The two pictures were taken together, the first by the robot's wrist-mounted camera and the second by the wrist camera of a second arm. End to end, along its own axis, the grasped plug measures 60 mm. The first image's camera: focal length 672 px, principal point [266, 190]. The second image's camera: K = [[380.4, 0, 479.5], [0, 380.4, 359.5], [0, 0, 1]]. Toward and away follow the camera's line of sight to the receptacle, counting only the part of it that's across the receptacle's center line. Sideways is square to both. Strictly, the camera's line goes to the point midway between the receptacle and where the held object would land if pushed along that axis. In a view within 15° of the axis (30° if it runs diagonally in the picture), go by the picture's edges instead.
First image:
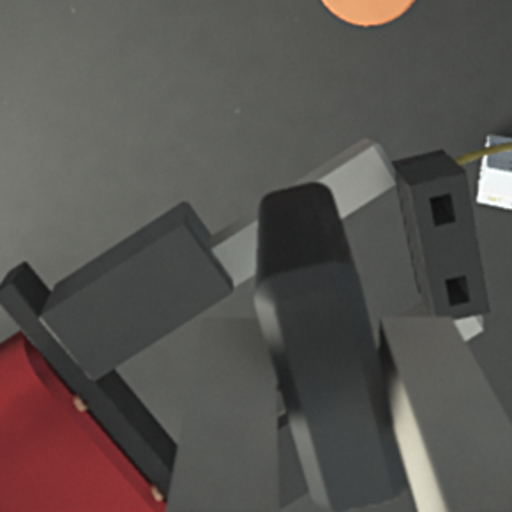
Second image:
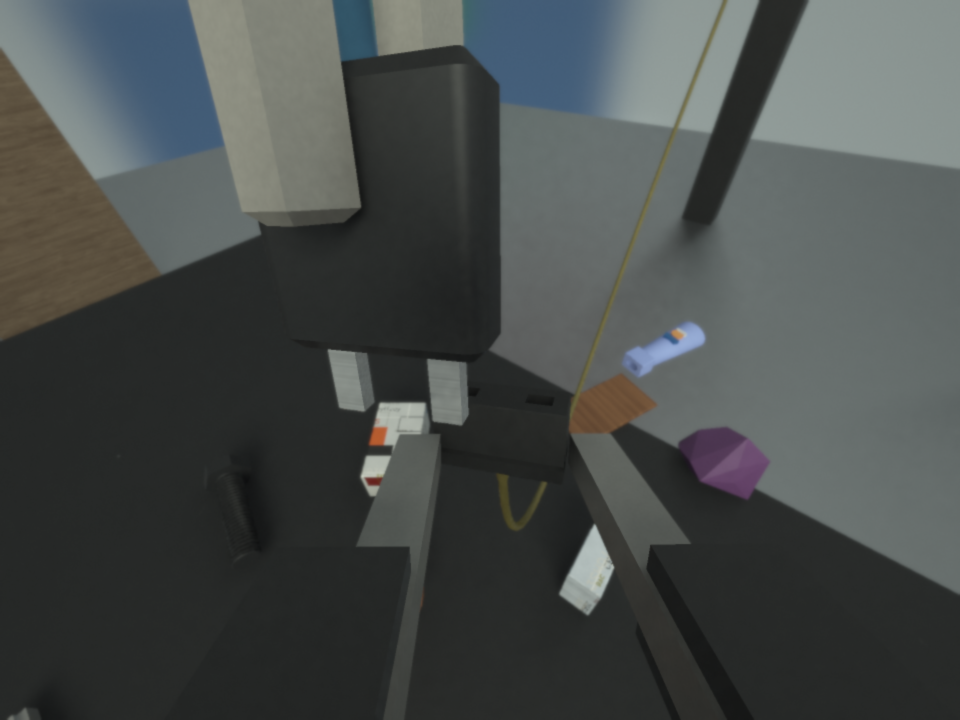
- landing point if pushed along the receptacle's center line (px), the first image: [307, 230]
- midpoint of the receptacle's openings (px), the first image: [450, 251]
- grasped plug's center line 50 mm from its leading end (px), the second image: [368, 144]
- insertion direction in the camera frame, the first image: [0.00, -0.29, 0.96]
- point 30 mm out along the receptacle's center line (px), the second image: [501, 292]
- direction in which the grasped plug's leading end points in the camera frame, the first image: [0.00, -0.29, 0.96]
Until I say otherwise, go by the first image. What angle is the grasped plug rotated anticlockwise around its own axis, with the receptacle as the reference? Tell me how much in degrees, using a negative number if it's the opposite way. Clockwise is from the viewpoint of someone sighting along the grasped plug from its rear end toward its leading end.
0
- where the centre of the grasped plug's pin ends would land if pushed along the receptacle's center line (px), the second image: [407, 456]
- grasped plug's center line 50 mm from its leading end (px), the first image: [330, 369]
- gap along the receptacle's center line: 11.2 mm
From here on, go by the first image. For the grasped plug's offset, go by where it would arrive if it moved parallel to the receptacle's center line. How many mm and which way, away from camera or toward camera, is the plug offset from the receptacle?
19.4 mm toward the camera.
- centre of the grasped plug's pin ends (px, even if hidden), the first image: [310, 248]
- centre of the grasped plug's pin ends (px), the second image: [402, 413]
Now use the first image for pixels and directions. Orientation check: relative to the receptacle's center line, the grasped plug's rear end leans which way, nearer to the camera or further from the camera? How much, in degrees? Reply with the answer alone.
0 degrees
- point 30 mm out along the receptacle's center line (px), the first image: [489, 307]
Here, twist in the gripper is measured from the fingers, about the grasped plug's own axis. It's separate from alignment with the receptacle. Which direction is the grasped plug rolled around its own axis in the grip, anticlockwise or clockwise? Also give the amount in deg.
anticlockwise, 14 degrees
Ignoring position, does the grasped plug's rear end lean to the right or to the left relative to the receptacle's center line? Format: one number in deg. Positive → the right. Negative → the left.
0
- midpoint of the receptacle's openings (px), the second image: [502, 395]
